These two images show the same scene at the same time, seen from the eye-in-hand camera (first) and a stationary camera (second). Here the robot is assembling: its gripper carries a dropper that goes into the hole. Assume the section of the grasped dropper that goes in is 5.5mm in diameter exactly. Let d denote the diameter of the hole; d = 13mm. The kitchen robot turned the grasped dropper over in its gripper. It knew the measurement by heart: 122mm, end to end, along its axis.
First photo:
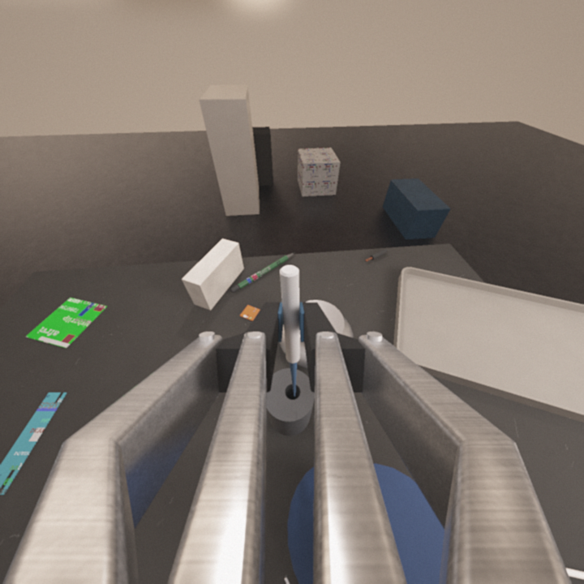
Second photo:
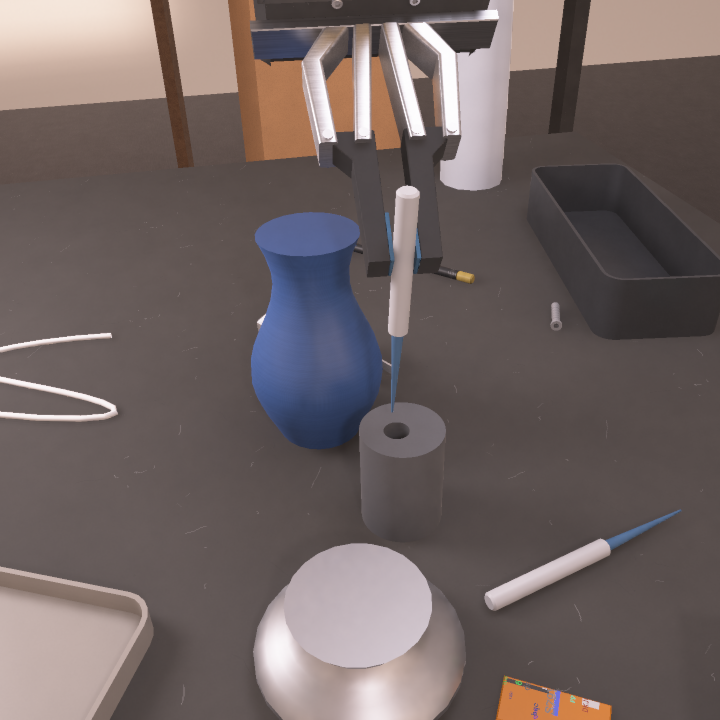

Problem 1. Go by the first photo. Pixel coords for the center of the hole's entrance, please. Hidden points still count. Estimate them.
(292, 391)
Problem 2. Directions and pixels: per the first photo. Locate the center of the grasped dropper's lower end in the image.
(294, 395)
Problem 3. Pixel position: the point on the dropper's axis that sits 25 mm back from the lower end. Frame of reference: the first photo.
(293, 379)
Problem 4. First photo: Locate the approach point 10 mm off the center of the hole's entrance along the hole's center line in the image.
(292, 387)
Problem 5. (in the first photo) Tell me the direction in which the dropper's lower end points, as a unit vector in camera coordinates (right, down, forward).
[0.03, 0.77, 0.64]
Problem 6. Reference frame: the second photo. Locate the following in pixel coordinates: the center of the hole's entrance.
(396, 430)
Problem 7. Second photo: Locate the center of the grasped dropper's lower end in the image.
(392, 411)
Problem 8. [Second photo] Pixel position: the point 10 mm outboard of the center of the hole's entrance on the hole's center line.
(396, 414)
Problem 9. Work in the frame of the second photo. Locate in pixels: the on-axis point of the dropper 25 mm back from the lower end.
(394, 375)
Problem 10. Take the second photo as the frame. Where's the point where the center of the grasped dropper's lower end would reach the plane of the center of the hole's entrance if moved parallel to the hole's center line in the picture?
(392, 423)
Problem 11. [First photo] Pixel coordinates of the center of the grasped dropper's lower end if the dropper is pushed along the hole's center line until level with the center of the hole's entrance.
(294, 398)
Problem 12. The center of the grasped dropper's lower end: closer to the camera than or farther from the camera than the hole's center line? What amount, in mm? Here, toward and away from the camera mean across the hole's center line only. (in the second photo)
5 mm farther
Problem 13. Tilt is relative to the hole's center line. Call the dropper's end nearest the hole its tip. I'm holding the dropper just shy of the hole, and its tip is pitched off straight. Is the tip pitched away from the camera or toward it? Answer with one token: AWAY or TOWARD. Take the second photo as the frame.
AWAY
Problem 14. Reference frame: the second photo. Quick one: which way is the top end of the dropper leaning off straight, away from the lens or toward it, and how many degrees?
Toward the lens, 8.4°
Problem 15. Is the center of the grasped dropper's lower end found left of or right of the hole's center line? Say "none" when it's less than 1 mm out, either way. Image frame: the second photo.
left
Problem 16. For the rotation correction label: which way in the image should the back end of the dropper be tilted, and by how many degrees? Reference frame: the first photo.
Right, 1.8°
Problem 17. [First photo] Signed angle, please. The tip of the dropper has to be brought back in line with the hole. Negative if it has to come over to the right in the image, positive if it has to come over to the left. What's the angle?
1.8°
